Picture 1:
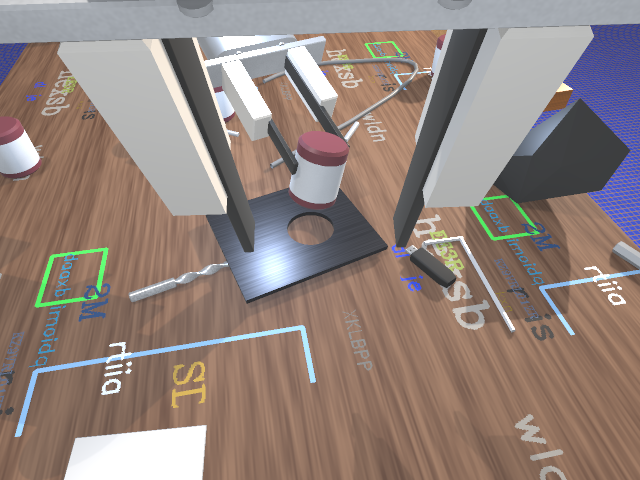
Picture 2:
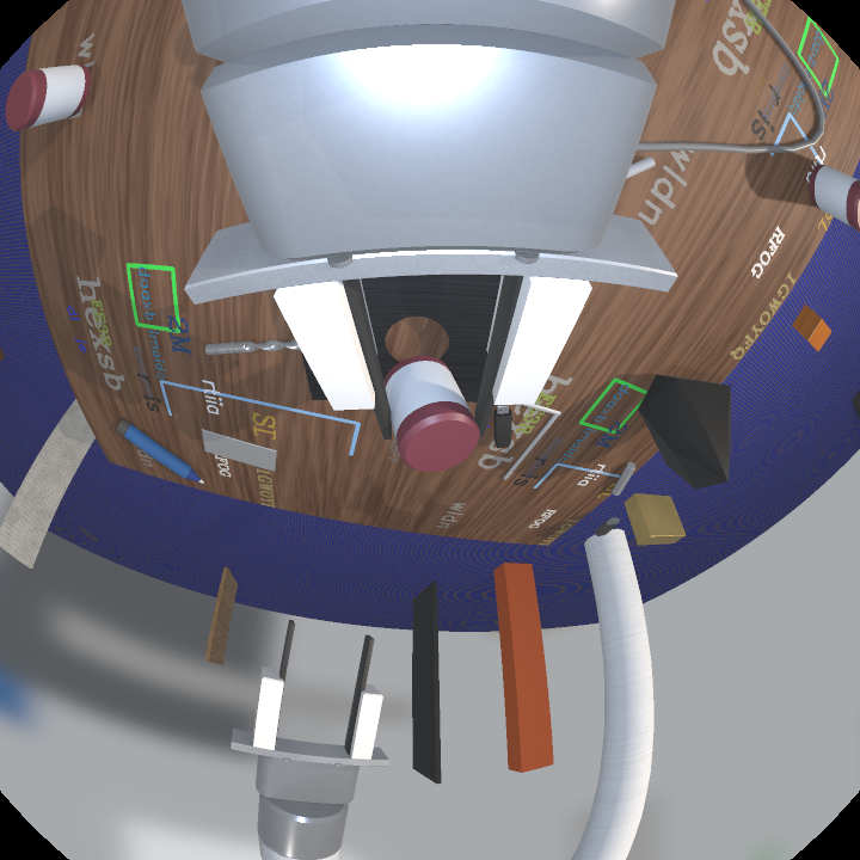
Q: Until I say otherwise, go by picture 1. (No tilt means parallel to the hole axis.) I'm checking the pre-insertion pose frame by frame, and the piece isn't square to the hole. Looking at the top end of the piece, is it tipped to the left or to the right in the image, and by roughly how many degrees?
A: To the right, about 11.6°
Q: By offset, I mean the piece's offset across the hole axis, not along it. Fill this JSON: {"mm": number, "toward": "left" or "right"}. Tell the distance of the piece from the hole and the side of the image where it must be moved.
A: {"mm": 1.2, "toward": "left"}
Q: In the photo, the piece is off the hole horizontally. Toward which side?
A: The right side
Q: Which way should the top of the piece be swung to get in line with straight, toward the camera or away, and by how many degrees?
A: Toward the camera, 8.0°
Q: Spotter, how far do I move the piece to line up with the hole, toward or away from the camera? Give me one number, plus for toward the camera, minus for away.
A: -1.4 mm
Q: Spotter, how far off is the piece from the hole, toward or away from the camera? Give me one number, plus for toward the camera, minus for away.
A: +1.4 mm
